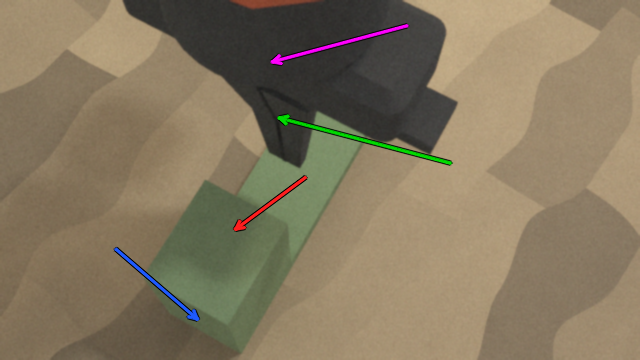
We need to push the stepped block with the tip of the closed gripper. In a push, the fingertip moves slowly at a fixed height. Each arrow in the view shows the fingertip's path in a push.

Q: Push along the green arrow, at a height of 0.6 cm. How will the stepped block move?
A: It slides, and turns counterclockwise by about 30° (seen from above).
